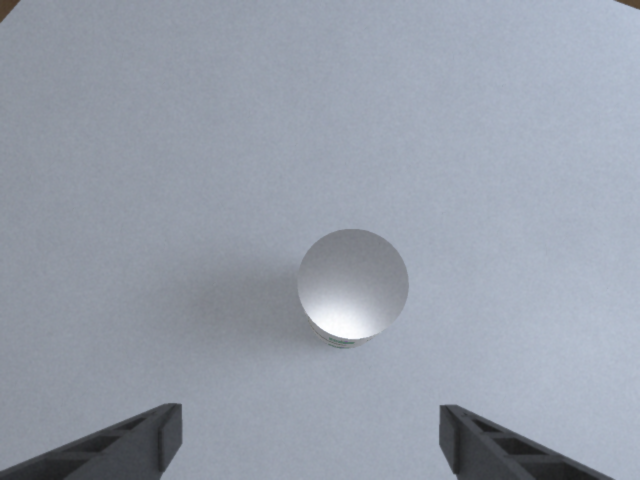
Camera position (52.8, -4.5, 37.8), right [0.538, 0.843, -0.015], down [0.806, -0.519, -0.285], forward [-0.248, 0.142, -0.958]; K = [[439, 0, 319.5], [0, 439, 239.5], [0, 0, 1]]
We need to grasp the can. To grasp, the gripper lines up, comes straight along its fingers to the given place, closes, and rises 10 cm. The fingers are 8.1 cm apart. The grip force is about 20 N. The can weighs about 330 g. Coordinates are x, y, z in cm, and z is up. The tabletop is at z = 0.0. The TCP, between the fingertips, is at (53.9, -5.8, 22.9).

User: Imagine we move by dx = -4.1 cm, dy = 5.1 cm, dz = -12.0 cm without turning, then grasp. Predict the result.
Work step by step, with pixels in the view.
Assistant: Open fingertips: (286, 293) and (417, 293)
Their height above the table: 10.8 cm
Way in: clear.
The fingers overlap it by 1.7 cm from their tips.
Width at the pads: 6.5 cm
Once gripped, the pads press on it head-on.
Weight: about 330 g
Center of mass: (348, 297)
The pads can hold that.
Answer: It's held firmly, and lifts cleanly.

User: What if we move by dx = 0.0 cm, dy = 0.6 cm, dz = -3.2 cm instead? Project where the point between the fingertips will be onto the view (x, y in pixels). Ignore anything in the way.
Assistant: (327, 404)

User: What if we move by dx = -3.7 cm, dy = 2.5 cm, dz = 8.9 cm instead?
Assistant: (295, 173)

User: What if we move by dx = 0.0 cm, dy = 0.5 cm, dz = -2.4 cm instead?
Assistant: (323, 408)

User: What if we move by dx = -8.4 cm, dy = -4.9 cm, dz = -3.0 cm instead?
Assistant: (102, 298)

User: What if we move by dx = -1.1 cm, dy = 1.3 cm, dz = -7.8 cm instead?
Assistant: (325, 370)

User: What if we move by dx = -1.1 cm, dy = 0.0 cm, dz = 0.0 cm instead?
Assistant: (292, 394)

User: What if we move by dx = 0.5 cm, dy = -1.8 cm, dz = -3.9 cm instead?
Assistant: (282, 450)
